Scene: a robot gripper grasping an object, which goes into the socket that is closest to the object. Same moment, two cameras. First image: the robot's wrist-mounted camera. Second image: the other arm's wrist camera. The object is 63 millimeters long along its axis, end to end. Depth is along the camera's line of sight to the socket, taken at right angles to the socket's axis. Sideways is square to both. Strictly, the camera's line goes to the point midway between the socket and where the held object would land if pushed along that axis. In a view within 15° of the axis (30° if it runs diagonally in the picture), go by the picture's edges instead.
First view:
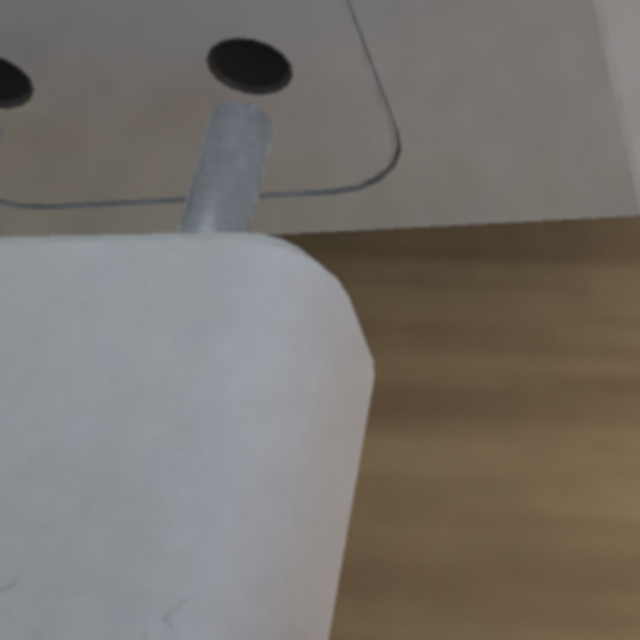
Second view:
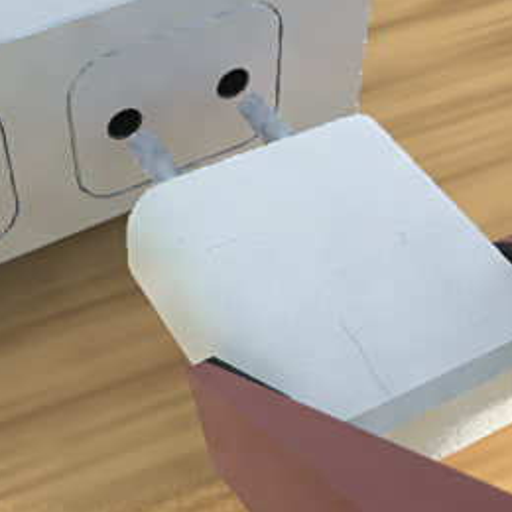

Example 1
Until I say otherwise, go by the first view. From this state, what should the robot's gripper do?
Twist the object 3° anticlockwise, as seen from its rear end. Then slide it straight in.
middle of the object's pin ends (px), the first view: (108,120)
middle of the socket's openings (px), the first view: (119,74)
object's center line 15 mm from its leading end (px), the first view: (50,293)
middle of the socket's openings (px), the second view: (180,103)
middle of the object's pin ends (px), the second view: (195,120)
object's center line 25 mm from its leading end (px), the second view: (280,226)
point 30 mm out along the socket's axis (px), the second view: (281,230)
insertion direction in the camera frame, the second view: [-0.50, -0.65, 0.57]
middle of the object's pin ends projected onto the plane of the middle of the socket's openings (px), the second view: (181,103)
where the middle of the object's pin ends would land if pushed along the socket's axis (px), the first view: (123,74)
